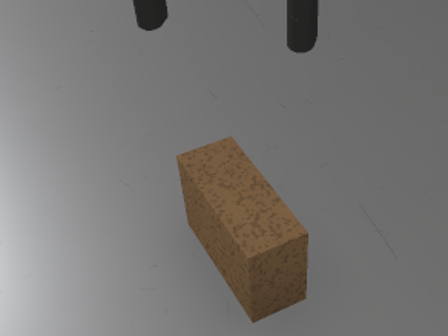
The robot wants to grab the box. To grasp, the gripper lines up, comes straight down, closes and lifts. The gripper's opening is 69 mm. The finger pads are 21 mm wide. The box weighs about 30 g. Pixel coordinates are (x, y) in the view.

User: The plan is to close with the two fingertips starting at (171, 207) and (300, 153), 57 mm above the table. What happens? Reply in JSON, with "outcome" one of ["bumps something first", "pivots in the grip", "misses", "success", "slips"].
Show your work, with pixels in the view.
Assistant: Way in: clear.
Between the pads: nothing. They close 7 mm short of it.
Answer: {"outcome": "misses"}
